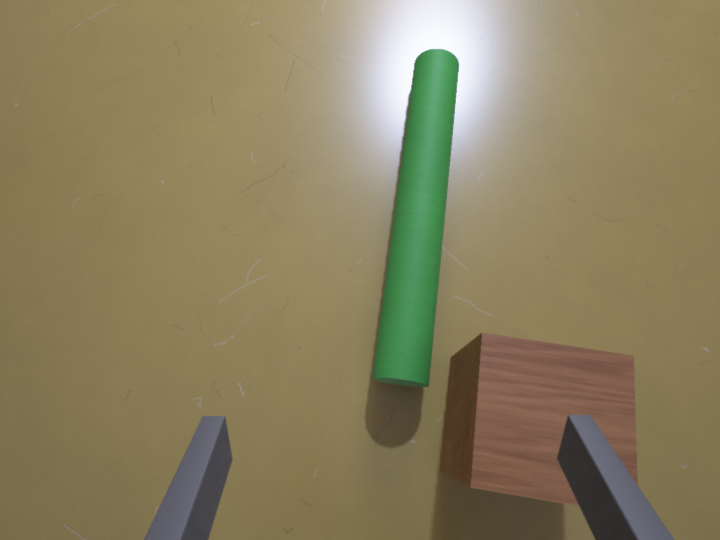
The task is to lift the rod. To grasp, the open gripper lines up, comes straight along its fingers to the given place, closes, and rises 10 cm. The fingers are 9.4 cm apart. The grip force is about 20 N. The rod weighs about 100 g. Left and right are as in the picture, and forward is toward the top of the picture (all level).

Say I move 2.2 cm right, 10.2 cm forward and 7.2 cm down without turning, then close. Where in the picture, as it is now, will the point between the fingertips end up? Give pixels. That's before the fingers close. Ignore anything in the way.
(423, 218)

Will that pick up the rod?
No
